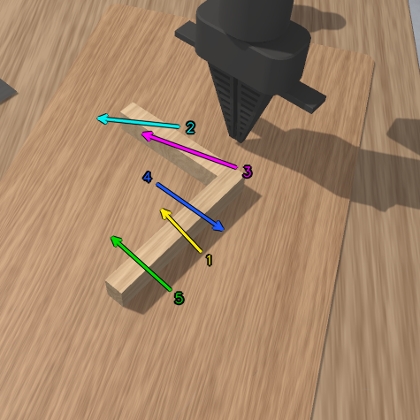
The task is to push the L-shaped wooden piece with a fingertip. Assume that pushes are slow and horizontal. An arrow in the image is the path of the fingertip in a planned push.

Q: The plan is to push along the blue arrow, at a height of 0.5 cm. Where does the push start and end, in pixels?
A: From (157, 184) to (221, 229)

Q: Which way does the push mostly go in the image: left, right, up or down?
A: right

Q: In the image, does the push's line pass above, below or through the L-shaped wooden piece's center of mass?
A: Through it

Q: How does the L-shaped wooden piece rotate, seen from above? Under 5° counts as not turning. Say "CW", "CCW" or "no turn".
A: no turn
